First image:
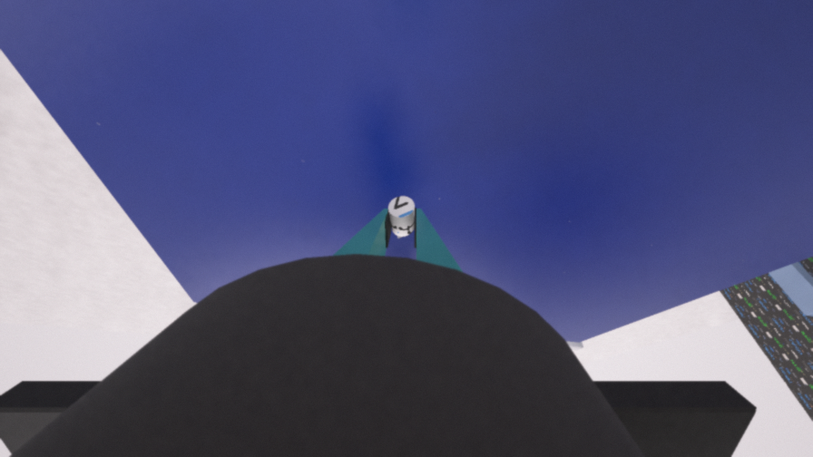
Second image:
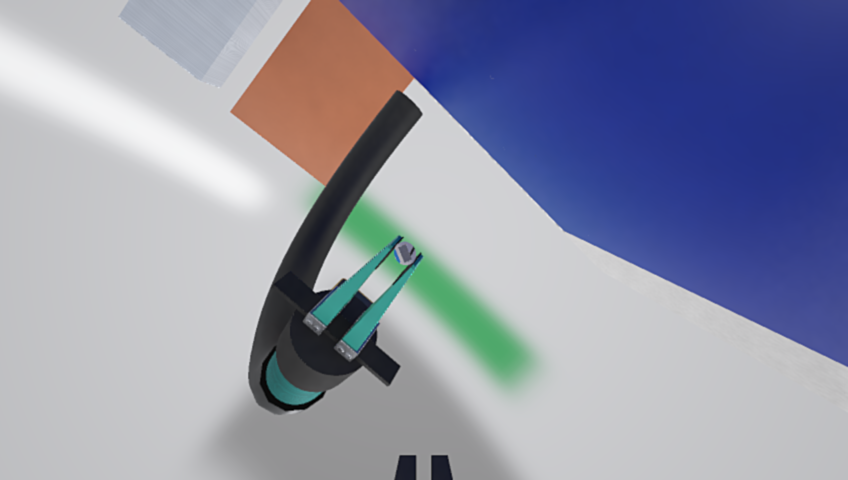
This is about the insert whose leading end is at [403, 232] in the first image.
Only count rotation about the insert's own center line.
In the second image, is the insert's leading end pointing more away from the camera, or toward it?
Toward
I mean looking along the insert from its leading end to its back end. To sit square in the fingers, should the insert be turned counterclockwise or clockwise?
Counterclockwise
